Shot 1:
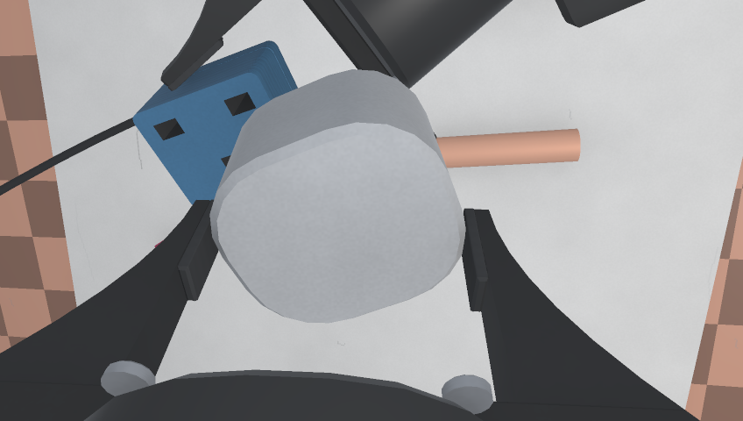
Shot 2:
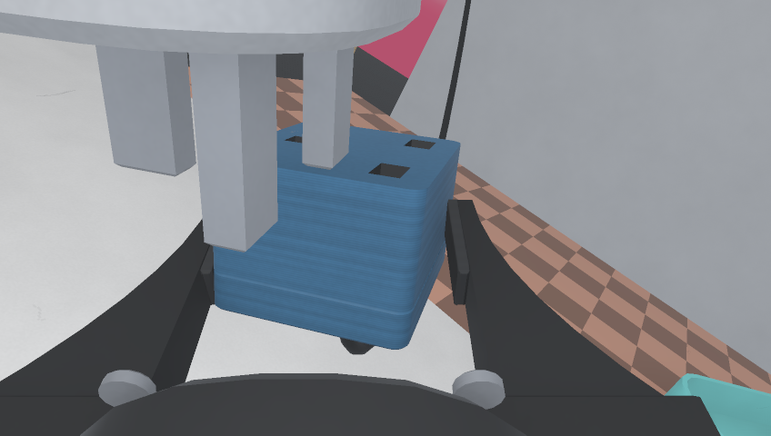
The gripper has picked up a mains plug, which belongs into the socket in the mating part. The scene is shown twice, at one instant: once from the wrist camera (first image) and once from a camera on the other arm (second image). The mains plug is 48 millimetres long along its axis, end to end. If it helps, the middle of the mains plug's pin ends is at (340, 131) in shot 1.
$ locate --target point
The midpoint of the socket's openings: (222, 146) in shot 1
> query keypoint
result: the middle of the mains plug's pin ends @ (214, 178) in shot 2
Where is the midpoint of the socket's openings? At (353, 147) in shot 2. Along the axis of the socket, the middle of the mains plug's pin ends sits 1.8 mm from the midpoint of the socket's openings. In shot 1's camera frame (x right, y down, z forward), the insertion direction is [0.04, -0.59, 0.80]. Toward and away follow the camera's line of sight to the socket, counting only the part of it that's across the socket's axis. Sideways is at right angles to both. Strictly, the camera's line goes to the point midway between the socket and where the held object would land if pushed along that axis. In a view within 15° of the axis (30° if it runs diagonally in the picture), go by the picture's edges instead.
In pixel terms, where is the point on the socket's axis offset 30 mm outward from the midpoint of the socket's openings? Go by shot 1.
(185, 211)
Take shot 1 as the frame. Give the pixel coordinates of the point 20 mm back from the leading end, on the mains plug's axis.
(340, 167)
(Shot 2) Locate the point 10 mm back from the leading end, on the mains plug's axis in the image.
(208, 90)
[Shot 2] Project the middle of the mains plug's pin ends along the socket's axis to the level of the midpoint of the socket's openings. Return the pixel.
(214, 193)
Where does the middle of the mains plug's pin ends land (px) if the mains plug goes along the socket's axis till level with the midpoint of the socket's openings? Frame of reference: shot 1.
(341, 128)
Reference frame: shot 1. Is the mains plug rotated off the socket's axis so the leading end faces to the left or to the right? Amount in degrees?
left, 4°
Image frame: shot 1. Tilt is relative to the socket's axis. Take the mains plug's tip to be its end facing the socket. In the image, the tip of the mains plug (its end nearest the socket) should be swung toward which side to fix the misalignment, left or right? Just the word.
right
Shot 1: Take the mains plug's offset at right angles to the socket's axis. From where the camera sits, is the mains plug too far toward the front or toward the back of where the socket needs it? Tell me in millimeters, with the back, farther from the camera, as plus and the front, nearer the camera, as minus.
-19.5 mm
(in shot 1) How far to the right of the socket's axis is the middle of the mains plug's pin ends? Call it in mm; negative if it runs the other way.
+27.6
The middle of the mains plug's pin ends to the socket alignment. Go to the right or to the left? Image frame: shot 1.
left
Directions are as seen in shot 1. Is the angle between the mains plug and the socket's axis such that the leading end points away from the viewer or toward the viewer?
away
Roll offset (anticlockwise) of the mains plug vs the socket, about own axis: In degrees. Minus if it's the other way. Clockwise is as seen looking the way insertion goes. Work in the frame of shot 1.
+1
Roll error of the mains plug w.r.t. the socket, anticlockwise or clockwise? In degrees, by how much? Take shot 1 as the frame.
anticlockwise, 1°
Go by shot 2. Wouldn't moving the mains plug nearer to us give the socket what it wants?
No
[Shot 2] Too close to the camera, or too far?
Too close.
